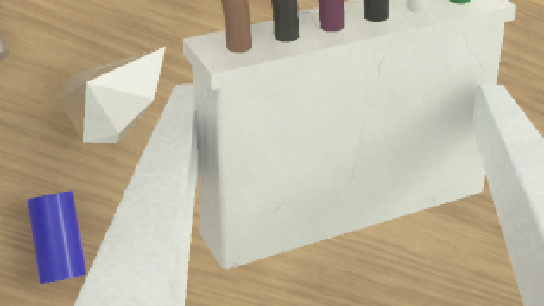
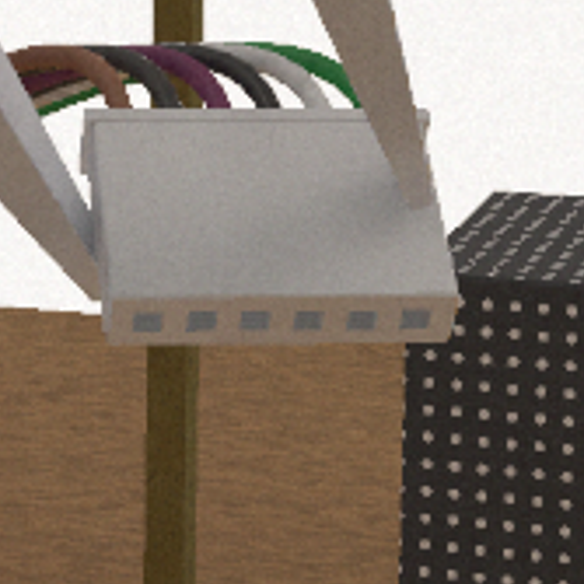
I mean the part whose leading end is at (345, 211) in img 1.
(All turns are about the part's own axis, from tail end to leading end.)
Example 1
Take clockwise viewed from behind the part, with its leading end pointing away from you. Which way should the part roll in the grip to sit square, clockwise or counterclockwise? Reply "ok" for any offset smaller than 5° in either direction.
Clockwise
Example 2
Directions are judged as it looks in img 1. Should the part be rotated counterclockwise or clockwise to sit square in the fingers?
Clockwise
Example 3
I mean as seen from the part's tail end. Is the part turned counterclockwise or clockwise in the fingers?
Counterclockwise
